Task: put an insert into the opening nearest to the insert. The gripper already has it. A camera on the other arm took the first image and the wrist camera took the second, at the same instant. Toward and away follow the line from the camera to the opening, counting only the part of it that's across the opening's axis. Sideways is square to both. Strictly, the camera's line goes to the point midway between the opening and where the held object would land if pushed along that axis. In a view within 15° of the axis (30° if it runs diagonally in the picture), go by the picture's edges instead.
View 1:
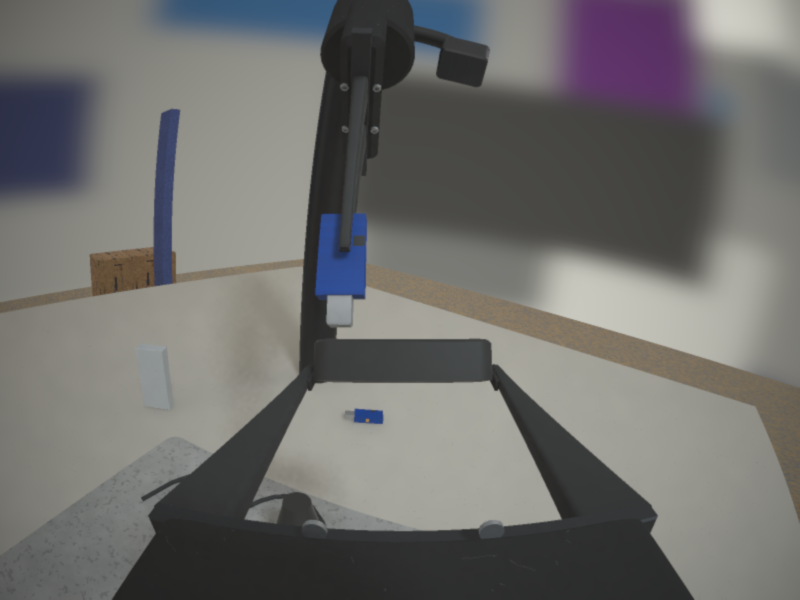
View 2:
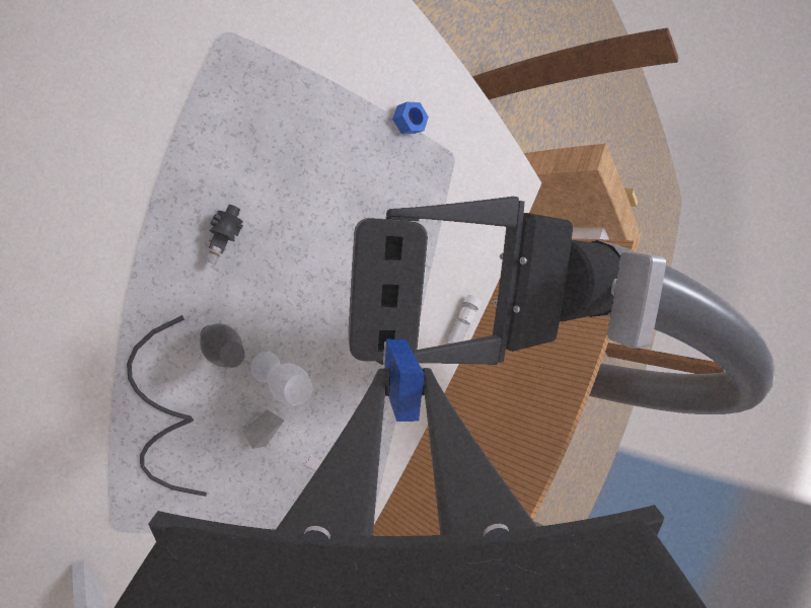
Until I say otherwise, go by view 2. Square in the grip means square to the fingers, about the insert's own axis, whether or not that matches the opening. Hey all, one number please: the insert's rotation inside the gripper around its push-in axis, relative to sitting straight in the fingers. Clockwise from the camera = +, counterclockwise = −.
5.3°
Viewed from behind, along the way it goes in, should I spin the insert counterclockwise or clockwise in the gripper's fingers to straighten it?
counterclockwise
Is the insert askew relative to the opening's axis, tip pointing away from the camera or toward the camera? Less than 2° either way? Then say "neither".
neither
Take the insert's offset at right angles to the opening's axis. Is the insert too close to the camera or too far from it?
Too far
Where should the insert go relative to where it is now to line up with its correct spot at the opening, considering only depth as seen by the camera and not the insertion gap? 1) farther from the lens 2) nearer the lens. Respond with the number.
2
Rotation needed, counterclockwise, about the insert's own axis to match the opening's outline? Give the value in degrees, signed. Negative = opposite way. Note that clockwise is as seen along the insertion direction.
0.0
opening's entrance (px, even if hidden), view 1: [345, 343]
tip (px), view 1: [339, 326]
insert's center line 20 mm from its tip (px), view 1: [341, 282]
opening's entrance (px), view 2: [386, 341]
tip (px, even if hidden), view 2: [390, 351]
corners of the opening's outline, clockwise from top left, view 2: [379, 330], [395, 330], [393, 352], [377, 351]
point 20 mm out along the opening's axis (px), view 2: [392, 354]
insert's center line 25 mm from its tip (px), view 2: [398, 370]
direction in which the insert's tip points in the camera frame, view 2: [-0.18, -0.24, 0.95]
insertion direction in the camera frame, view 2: [-0.19, -0.24, 0.95]
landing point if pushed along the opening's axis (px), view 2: [388, 346]
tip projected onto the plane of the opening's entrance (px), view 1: [339, 343]
